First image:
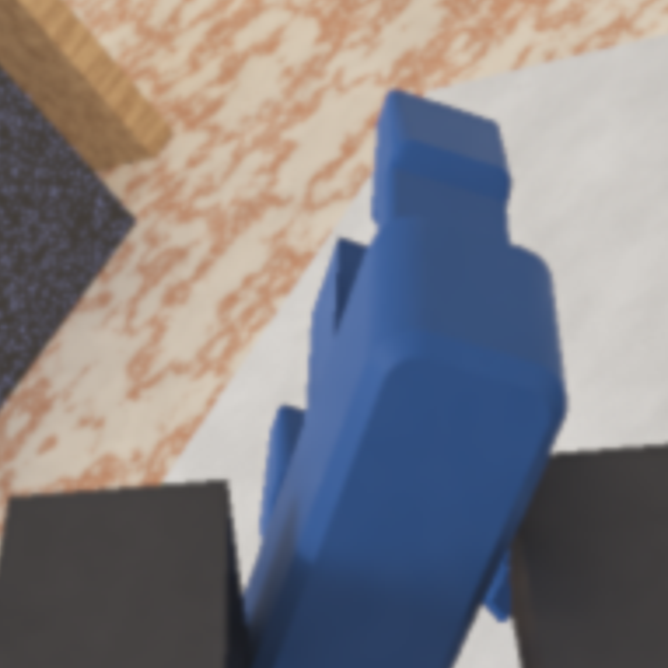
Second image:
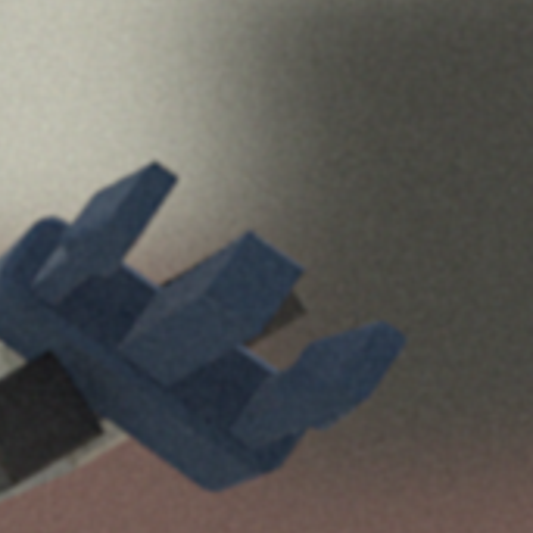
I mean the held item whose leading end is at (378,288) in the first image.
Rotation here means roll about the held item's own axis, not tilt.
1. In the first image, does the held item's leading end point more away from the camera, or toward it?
Away

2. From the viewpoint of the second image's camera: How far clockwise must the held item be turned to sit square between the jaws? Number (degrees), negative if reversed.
22

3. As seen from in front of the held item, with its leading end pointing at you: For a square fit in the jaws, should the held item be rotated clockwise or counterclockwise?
Clockwise
